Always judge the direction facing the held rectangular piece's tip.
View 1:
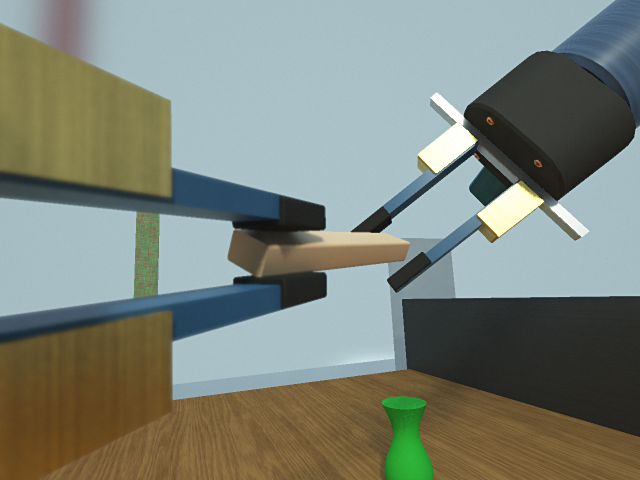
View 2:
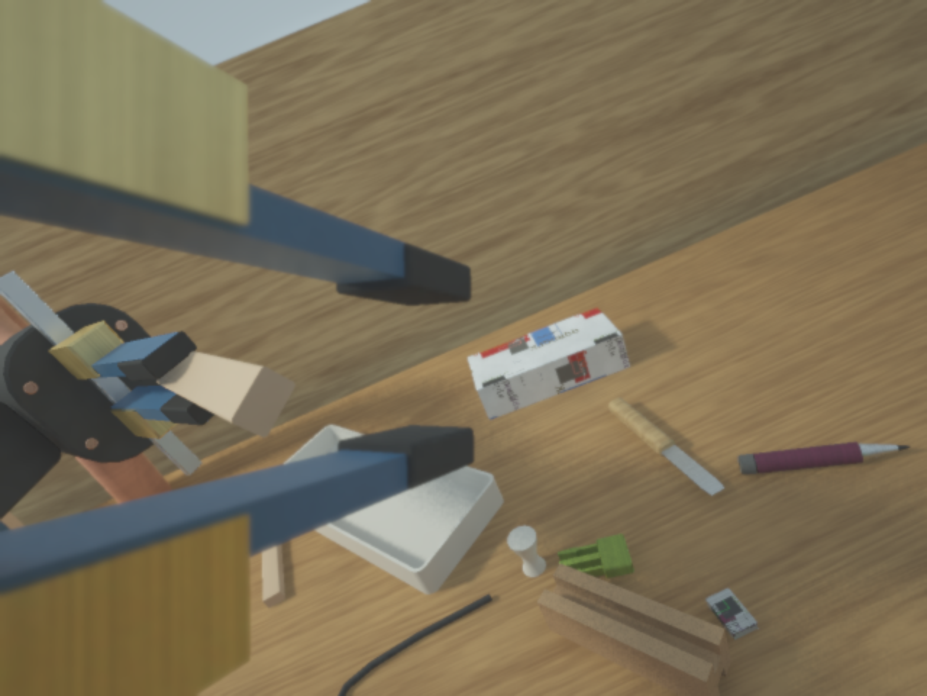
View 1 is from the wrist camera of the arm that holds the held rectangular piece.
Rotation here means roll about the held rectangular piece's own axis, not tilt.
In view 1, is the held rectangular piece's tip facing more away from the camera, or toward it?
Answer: Away

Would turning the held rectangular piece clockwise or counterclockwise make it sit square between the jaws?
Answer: Clockwise
